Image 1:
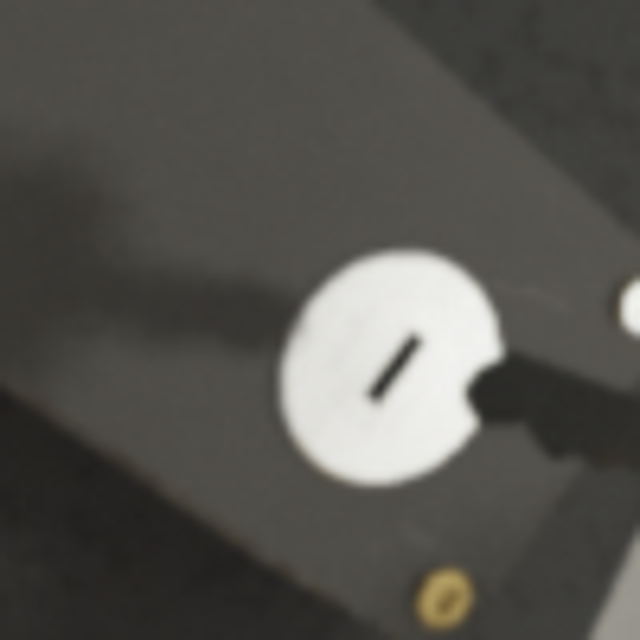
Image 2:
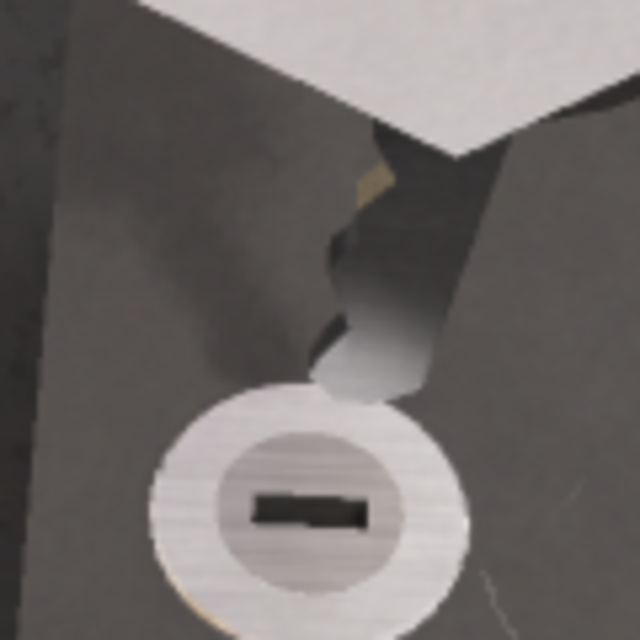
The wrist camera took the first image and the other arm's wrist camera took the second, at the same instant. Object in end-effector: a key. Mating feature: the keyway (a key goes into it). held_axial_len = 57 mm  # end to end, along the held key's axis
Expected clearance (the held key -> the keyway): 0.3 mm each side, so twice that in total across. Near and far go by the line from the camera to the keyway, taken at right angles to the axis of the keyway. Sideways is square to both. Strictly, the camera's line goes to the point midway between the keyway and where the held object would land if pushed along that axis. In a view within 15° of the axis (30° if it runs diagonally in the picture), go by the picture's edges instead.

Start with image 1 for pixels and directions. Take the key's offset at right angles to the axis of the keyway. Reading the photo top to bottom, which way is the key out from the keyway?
Toward the top

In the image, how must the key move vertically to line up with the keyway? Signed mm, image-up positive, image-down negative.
-1.2 mm
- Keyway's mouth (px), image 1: (394, 367)

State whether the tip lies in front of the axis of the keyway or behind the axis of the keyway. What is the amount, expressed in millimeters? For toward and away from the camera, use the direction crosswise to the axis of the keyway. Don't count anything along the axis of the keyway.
Behind, 0.5 mm

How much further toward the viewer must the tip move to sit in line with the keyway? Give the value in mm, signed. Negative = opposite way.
+0.5
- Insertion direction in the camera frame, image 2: [0.01, 0.44, 0.90]
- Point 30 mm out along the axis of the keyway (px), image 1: (541, 418)

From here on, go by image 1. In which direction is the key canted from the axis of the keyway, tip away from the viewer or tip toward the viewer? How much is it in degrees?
Toward, 7 degrees

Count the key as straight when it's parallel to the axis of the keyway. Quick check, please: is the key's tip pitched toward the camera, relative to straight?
Yes

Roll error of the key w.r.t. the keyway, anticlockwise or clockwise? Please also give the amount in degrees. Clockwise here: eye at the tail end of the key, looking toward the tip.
Clockwise, 4 degrees
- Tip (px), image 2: (355, 389)
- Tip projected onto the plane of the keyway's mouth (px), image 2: (327, 513)

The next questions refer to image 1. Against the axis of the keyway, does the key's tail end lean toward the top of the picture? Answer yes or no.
No

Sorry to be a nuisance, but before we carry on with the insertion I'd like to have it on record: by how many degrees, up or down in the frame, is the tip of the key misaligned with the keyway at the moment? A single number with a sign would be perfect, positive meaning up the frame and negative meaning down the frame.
+2°
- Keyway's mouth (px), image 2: (309, 511)
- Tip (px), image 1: (474, 380)
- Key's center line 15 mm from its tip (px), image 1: (567, 418)
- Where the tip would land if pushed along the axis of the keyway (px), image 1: (403, 357)
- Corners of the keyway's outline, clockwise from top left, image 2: (252, 492), (366, 498), (366, 530), (251, 524)
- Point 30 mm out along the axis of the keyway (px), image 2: (366, 241)

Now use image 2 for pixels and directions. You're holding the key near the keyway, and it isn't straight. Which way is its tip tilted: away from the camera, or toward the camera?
away

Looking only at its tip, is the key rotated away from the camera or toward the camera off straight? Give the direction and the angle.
Away from the camera, 7°
